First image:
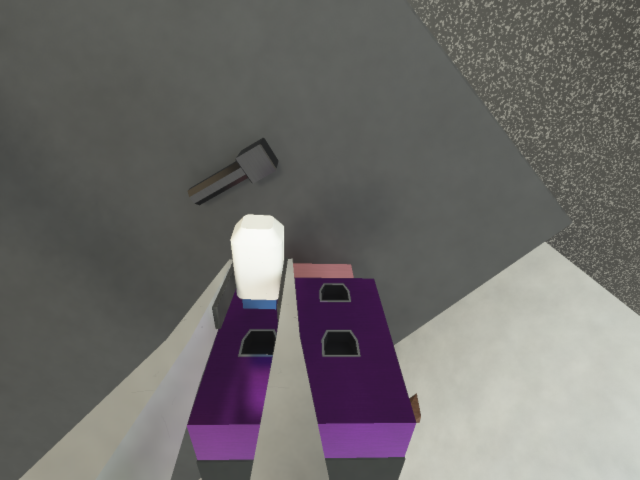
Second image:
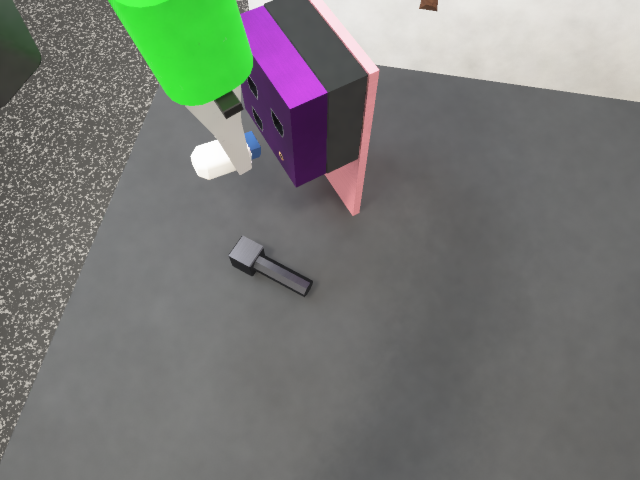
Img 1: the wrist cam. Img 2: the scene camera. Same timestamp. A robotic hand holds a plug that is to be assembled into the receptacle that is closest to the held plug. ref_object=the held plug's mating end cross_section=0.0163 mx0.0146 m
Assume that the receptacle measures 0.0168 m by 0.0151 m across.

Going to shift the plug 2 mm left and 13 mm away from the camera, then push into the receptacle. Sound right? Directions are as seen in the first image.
No. That move goes the wrong way. Swing the plug's rear end 7 deg away from the camera, pivoting on its tip. Move the plug 2 mm left and 13 mm toward the camera. Then guide it straight in.
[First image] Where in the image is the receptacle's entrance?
(260, 342)
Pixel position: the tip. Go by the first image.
(261, 298)
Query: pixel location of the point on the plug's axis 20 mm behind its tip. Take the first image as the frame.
(260, 269)
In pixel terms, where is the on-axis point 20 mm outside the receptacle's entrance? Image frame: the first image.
(257, 313)
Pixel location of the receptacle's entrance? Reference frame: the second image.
(277, 124)
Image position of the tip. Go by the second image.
(256, 145)
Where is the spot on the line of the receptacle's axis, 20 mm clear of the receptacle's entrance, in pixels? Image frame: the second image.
(252, 135)
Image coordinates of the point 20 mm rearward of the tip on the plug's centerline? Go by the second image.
(231, 153)
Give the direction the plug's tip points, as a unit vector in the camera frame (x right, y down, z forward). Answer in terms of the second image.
[0.88, -0.36, 0.30]
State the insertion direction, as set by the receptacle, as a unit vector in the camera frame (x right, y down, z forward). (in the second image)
[0.87, -0.44, 0.22]
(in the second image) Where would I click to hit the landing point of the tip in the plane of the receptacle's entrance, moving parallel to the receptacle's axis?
(278, 135)
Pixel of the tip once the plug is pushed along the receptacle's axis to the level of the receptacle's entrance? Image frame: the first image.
(263, 323)
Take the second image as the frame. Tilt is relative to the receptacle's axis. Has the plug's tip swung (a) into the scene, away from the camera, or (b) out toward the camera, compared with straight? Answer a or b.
a
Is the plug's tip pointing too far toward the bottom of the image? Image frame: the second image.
Yes
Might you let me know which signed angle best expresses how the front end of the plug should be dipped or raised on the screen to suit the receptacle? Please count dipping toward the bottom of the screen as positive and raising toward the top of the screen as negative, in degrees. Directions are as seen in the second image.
-5°
